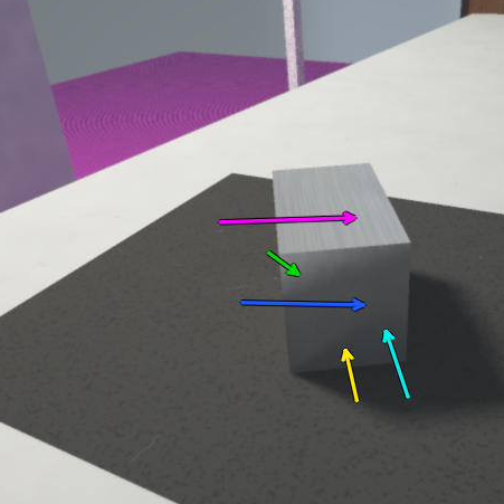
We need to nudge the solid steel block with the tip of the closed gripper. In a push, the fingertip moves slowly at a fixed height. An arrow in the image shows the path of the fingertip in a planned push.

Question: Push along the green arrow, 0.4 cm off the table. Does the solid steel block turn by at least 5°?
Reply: No.
